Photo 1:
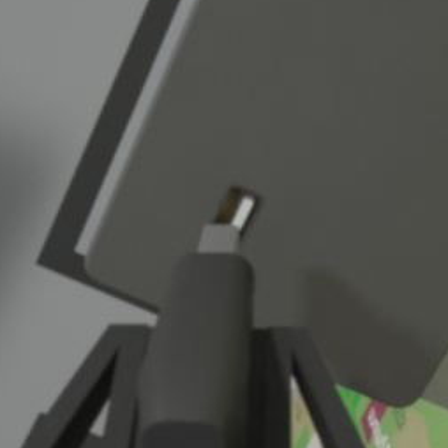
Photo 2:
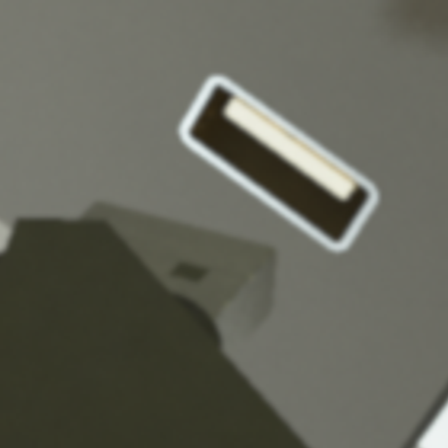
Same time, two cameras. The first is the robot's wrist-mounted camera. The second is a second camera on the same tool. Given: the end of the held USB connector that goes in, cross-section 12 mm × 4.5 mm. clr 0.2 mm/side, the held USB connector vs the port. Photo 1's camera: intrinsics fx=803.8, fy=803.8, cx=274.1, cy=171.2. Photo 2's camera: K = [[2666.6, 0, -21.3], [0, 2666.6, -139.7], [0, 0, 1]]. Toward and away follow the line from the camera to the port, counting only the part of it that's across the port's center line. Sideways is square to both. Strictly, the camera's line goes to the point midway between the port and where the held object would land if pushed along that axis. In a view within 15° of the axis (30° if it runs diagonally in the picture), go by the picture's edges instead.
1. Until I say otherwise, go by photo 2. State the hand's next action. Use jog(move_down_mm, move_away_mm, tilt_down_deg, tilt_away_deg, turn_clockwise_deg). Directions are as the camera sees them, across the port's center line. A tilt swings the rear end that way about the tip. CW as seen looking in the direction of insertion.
jog(0.0, 0.0, -1, 1, 24)
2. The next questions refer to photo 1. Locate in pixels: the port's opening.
(230, 227)
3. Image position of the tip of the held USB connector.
(222, 266)
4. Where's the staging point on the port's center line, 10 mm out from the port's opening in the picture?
(224, 253)
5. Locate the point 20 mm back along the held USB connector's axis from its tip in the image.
(207, 345)
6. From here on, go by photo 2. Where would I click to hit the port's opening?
(277, 163)
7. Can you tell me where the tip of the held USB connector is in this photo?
(184, 254)
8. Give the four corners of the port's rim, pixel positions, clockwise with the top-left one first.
(217, 80), (373, 192), (338, 246), (185, 134)
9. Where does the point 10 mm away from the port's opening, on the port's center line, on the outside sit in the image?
(215, 224)
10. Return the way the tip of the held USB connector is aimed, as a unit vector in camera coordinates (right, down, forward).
[0.46, -0.29, 0.84]
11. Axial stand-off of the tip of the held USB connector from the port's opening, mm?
14.6 mm
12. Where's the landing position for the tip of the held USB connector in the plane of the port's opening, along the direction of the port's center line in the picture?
(277, 163)
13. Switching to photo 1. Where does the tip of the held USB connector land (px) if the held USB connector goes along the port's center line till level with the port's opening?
(230, 226)
